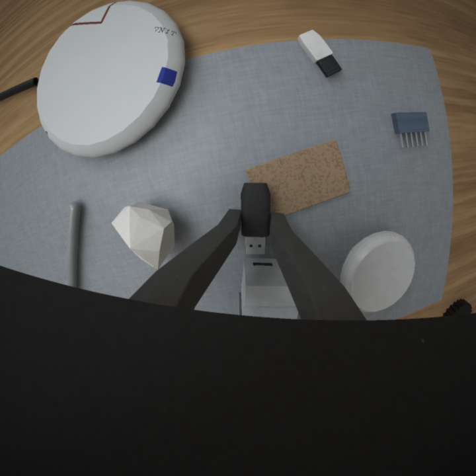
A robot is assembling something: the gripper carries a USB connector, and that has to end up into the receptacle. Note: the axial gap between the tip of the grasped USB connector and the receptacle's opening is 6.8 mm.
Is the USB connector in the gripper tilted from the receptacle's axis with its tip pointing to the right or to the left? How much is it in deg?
Right, 3 deg
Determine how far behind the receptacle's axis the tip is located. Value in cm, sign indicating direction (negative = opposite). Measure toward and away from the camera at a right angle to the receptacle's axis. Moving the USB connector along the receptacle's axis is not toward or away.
+0.11
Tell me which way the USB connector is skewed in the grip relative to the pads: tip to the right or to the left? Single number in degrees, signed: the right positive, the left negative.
+4
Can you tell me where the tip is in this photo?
(255, 253)
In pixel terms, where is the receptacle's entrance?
(262, 264)
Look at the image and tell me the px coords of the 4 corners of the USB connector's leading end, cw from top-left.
(246, 251), (264, 251), (264, 254), (245, 254)
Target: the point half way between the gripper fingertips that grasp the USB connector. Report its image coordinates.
(255, 219)
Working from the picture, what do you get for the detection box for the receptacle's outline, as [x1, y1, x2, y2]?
[252, 262, 272, 266]
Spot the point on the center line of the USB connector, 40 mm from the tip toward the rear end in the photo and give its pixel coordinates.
(255, 189)
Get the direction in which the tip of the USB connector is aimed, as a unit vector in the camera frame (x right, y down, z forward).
[0.02, 0.95, 0.32]
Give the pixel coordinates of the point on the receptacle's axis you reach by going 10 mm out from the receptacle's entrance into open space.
(263, 249)
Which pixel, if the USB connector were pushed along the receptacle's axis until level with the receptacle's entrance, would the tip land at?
(254, 262)
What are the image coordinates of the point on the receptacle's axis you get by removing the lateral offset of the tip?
(263, 254)
